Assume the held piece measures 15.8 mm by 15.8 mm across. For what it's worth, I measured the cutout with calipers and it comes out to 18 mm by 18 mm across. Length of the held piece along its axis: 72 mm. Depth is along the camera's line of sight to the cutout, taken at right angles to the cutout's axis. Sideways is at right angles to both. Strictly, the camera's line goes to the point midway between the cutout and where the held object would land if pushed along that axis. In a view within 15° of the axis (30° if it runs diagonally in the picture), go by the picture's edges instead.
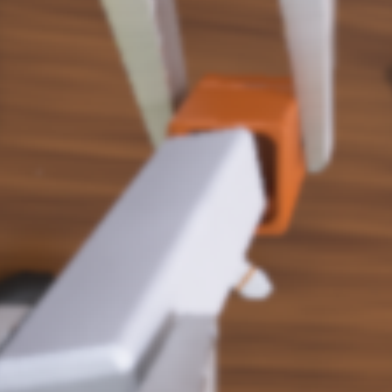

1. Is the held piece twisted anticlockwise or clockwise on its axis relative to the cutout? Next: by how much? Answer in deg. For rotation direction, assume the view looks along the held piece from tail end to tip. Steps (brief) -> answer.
Across its tip, its midline runs from (175, 180) to (253, 168)
Matched to the cutout, that would run from (174, 172) to (254, 175)
So it's rolled about 11° anticlockwise
So: anticlockwise, 11 degrees
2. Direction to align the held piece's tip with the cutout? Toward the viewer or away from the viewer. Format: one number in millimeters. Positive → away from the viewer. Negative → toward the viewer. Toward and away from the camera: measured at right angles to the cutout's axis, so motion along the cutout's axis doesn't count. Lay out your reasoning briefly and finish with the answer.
Tip at (214, 174), cutout at (226, 179)
Gap along the axis ≈ 9.5 mm
Pushed straight in, it lands at (225, 153)
Its miss has a component of 22.3 px toward the viewer
Scale that way ≈ 5.16 px/mm
Offset = 22.3 / 5.16 = 4.3 mm
So: 4.3
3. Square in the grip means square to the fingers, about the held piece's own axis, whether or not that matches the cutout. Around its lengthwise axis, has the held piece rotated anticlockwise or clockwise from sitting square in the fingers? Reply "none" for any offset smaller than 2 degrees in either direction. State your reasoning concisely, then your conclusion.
Across its tip, its midline runs from (175, 180) to (253, 168)
Square in the fingers, that would run from (174, 172) to (254, 175)
So it's rolled about 11° anticlockwise
So: anticlockwise
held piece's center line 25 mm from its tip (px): (178, 236)
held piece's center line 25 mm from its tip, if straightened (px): (178, 240)
